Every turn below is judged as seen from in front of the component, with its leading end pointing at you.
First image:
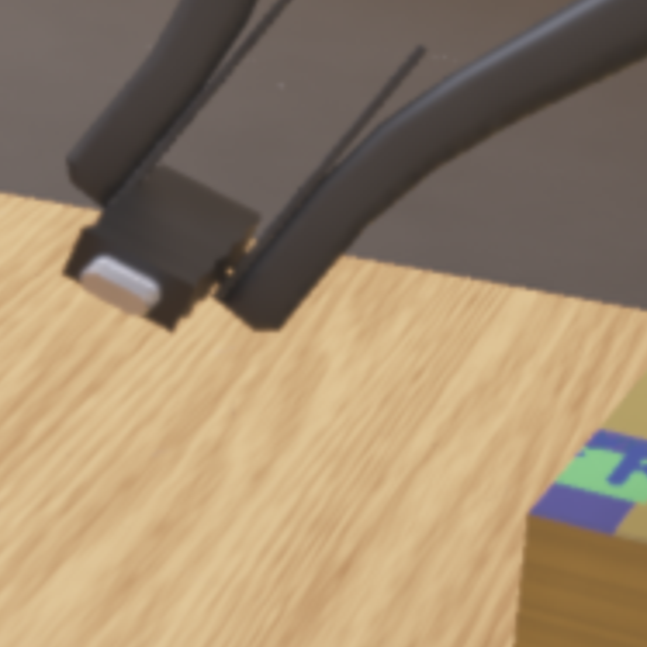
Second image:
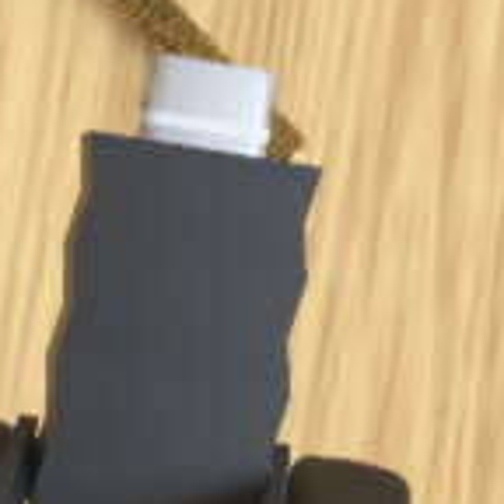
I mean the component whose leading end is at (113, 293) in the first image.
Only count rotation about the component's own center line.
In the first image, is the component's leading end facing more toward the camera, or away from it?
Toward
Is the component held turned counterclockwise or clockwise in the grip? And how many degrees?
Counterclockwise, 14°
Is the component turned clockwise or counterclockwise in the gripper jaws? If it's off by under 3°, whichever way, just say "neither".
Counterclockwise
